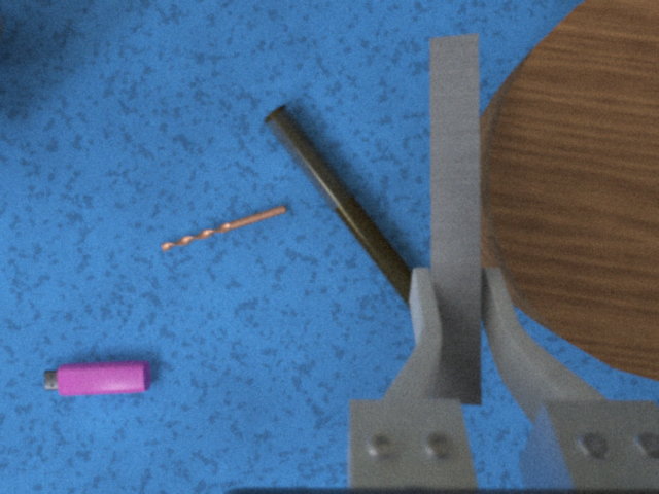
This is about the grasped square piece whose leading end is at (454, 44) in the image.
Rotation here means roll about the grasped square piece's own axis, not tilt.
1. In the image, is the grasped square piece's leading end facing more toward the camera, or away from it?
away
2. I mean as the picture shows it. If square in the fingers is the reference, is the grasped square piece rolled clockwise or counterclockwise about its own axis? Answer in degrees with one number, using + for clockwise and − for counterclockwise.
-14
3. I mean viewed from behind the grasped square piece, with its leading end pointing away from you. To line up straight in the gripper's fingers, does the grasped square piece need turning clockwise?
yes
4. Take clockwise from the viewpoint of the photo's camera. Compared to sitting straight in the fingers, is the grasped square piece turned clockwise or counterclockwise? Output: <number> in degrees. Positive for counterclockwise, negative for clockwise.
14
